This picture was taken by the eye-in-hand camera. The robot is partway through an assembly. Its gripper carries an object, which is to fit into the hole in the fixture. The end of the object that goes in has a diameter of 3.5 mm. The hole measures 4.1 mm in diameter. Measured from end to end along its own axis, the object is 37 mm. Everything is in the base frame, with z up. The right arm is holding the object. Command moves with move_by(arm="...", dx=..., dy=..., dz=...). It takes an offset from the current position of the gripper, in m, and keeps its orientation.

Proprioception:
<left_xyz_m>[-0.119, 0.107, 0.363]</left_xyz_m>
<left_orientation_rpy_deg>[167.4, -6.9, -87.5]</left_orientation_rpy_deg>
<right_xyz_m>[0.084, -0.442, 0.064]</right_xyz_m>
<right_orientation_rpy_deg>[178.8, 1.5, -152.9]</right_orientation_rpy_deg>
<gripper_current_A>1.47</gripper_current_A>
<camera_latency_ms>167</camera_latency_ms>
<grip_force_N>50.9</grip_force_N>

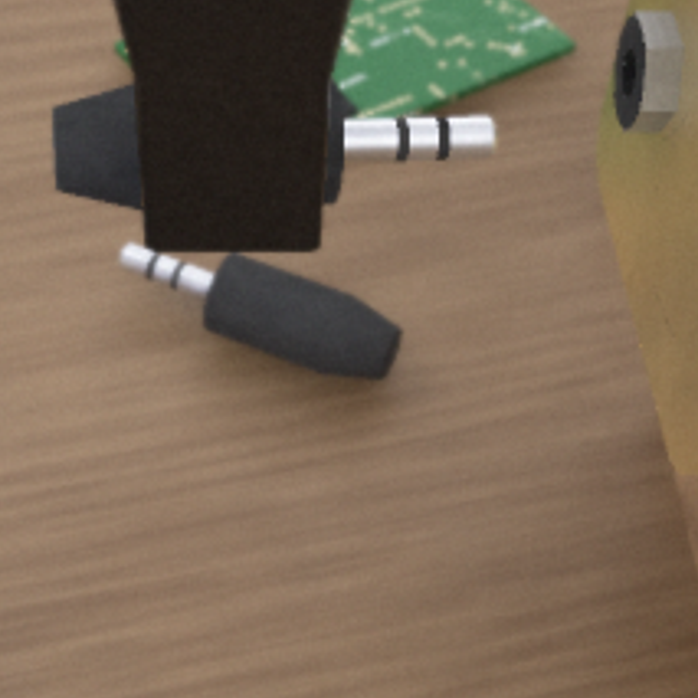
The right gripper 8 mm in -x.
move_by(arm="right", dx=-0.008, dy=0.000, dz=0.000)
